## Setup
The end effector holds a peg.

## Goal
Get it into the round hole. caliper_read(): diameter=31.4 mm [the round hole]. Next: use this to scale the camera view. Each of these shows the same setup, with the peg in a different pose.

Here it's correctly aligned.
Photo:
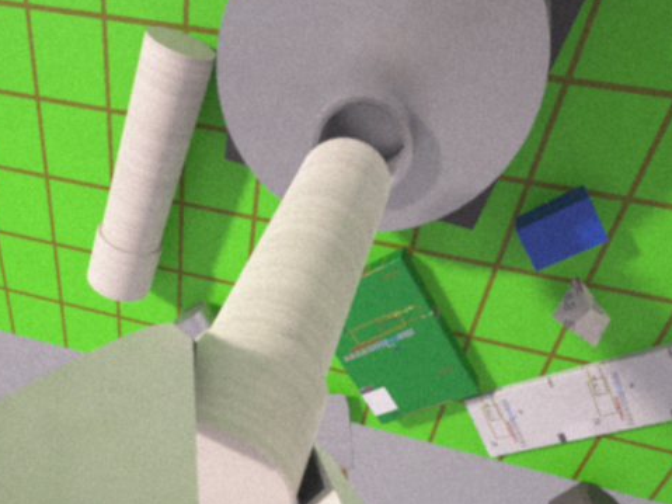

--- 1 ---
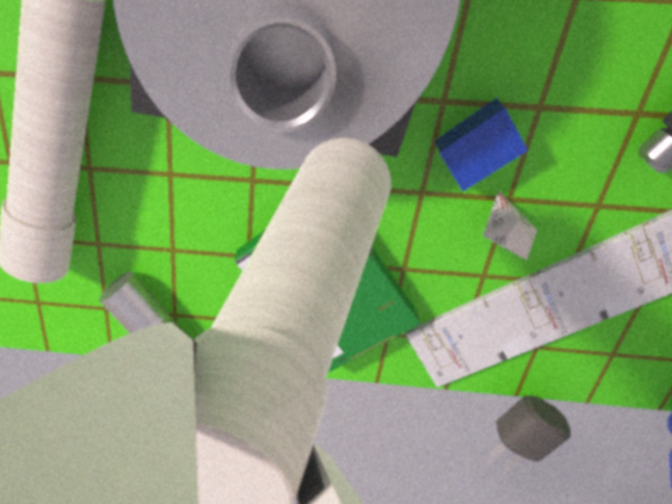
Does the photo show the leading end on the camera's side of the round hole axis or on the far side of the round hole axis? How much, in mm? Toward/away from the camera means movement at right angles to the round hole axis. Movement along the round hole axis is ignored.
Far side, 21.7 mm

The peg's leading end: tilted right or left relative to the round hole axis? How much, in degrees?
Right, 12°

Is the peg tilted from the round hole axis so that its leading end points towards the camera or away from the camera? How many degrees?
Away, 2°

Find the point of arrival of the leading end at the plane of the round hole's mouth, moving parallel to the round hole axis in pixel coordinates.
(345, 144)

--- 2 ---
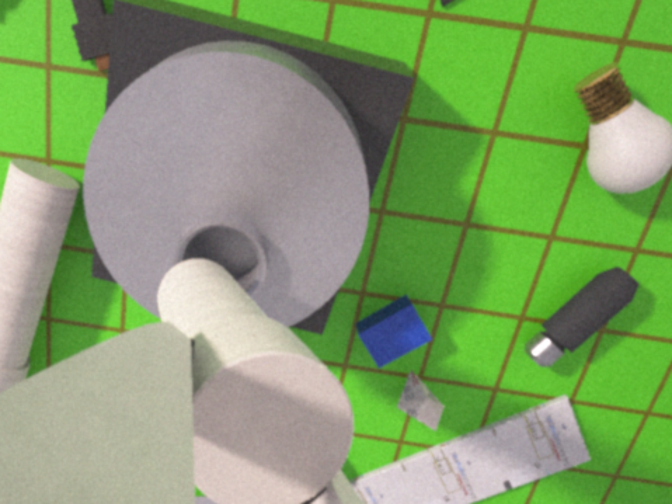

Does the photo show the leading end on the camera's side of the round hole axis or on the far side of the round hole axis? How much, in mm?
Far side, 8.1 mm

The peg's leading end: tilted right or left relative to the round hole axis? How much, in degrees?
Left, 10°

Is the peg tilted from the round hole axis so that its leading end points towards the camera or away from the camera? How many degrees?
Away, 19°

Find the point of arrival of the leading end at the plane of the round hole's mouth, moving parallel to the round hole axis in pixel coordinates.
(204, 280)
